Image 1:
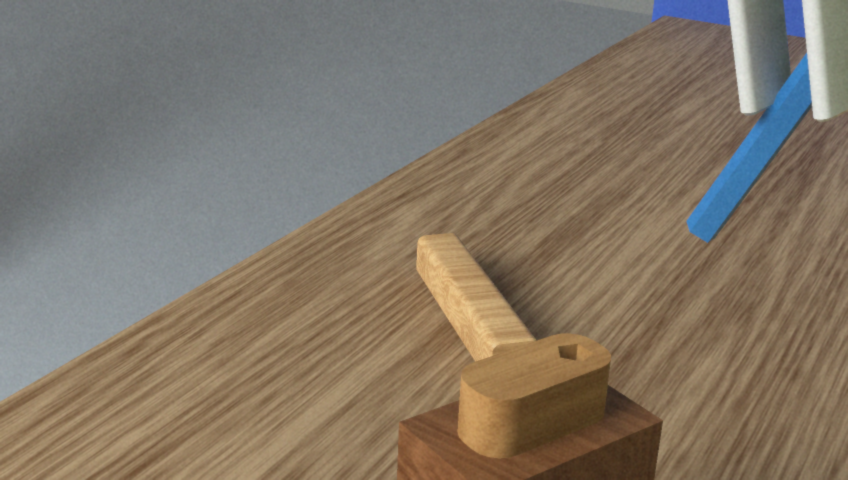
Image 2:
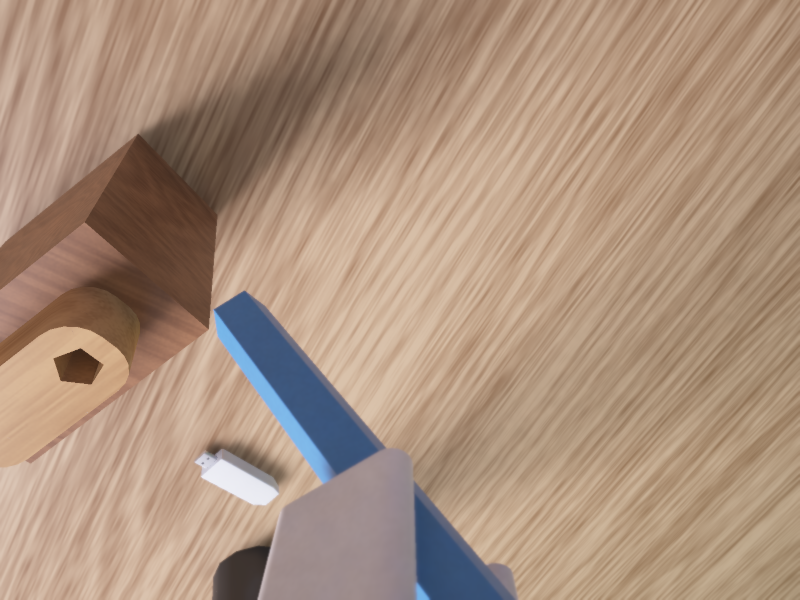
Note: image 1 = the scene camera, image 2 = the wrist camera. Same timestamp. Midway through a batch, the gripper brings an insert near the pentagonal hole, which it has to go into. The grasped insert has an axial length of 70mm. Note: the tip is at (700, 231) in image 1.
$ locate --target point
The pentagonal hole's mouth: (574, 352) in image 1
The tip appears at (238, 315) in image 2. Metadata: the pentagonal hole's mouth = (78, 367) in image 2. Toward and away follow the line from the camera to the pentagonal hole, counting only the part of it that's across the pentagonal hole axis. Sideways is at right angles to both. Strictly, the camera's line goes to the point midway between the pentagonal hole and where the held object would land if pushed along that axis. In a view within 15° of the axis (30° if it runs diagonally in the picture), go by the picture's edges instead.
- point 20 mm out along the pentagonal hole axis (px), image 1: (581, 288)
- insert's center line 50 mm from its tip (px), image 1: (802, 91)
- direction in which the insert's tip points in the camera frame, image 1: [-0.43, 0.75, 0.50]
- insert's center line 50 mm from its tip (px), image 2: (413, 538)
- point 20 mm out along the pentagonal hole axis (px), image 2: (53, 428)
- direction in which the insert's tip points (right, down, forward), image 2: [-0.60, -0.52, 0.61]
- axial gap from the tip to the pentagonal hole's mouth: 27.2 mm
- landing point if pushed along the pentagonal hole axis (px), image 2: (237, 250)
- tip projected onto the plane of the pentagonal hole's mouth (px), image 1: (687, 314)
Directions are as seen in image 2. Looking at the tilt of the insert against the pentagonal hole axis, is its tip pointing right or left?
left
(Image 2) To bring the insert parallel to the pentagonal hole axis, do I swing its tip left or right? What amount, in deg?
right, 24.7 degrees
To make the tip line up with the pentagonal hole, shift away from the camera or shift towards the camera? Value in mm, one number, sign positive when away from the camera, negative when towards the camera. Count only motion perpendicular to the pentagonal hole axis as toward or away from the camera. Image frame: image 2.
+36.6
